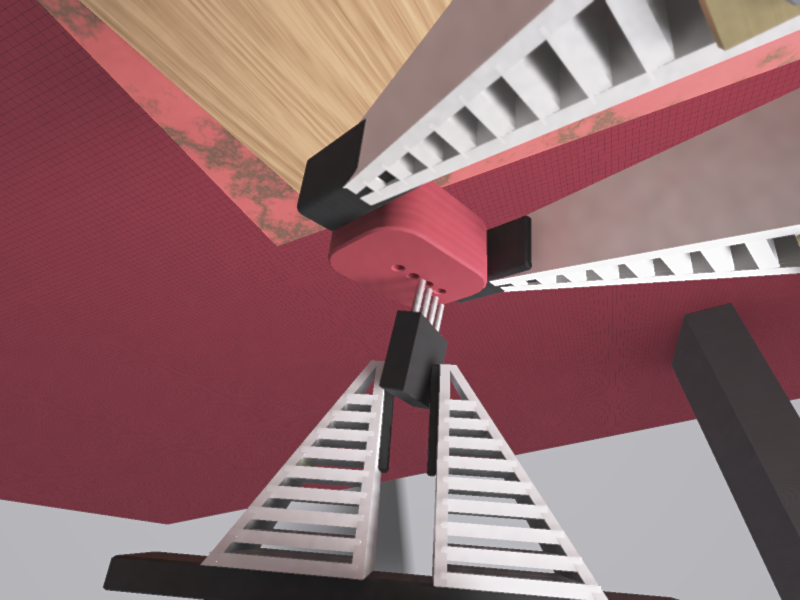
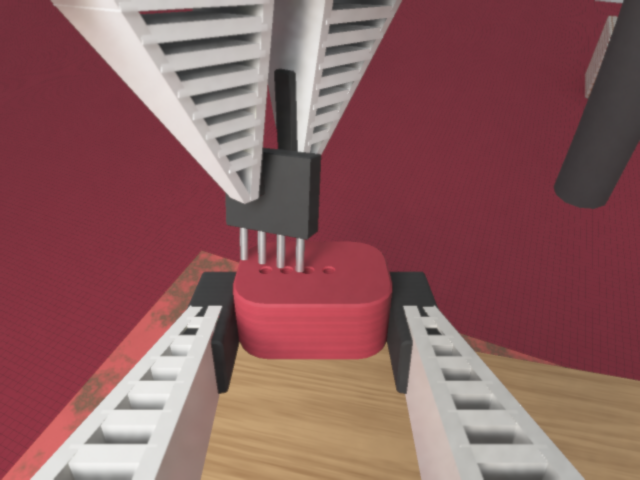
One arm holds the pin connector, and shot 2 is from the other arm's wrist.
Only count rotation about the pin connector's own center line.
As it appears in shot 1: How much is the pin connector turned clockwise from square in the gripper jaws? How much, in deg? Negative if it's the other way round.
-19
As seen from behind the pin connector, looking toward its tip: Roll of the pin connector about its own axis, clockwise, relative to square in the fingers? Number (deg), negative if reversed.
-19
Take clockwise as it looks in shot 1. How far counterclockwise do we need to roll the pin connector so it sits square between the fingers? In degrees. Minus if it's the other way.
-19
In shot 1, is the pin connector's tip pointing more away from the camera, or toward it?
Away
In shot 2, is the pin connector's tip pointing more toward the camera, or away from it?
Away
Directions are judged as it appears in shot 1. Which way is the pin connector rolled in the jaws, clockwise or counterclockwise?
Counterclockwise
